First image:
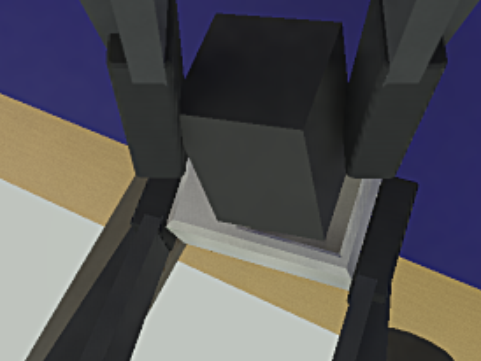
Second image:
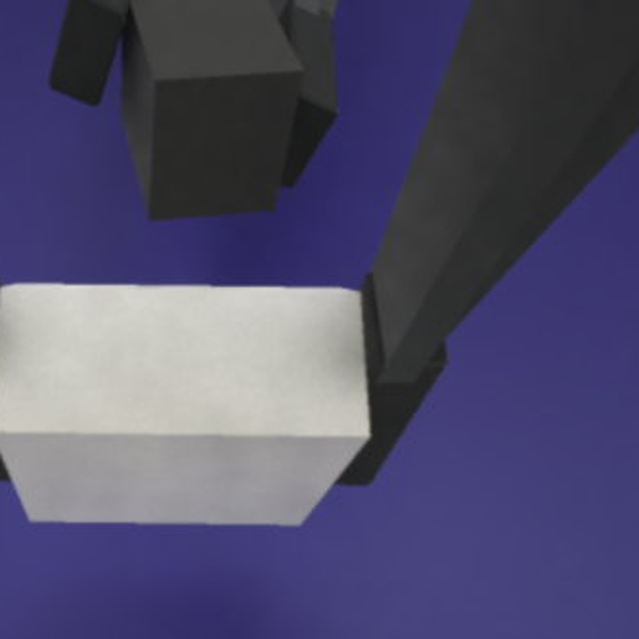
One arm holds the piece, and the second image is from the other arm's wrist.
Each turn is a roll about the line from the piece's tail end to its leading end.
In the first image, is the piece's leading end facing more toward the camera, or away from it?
Away
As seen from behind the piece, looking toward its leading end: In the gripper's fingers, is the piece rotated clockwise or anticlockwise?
Clockwise
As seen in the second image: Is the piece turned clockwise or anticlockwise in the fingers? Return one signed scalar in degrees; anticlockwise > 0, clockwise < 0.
+19.4
